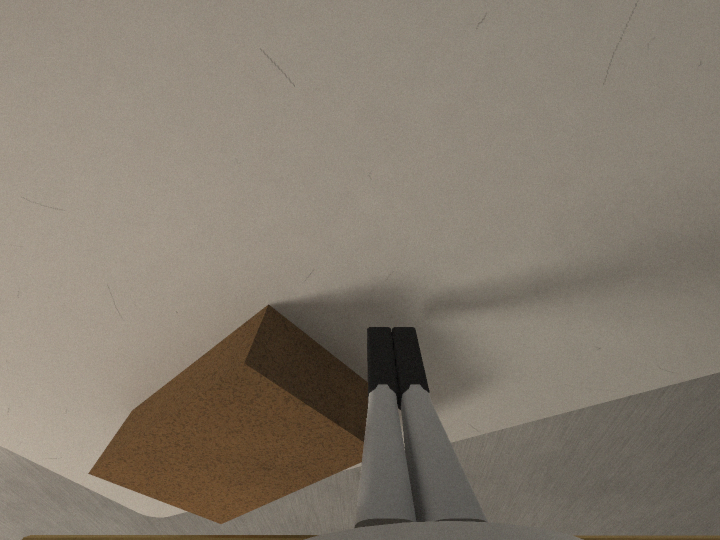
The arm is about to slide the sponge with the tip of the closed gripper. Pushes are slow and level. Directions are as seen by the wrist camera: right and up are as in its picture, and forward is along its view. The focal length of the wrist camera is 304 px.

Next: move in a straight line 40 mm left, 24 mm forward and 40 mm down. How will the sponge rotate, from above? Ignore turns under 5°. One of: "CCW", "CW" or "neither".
CW

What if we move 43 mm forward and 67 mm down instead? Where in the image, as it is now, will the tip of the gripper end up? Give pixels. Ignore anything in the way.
(381, 460)

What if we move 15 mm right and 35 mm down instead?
(438, 443)

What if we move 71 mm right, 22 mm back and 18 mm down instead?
(684, 426)

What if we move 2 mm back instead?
(391, 337)
